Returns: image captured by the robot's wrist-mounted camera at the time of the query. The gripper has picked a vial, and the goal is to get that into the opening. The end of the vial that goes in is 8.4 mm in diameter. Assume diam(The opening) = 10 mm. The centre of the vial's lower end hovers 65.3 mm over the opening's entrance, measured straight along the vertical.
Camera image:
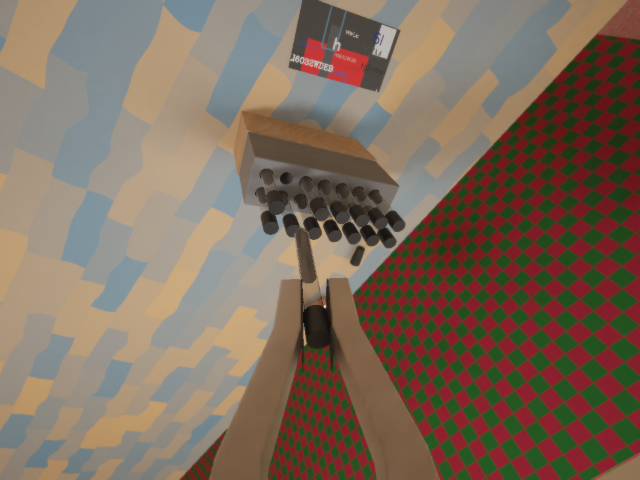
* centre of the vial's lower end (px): (300, 228)
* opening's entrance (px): (286, 178)
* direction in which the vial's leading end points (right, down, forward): [-0.13, -0.52, 0.84]
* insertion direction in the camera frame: [-0.26, -0.58, 0.77]
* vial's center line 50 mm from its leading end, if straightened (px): (322, 286)
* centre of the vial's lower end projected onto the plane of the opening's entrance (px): (281, 179)
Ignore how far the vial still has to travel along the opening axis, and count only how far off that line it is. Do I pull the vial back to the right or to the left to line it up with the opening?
right
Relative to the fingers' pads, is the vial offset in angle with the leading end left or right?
left
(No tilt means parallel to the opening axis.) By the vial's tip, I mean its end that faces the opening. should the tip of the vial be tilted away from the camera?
no
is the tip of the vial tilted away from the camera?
yes
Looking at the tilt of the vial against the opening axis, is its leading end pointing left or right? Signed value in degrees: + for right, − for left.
5.6
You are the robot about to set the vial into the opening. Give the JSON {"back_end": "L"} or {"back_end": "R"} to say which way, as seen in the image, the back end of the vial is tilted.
{"back_end": "L"}
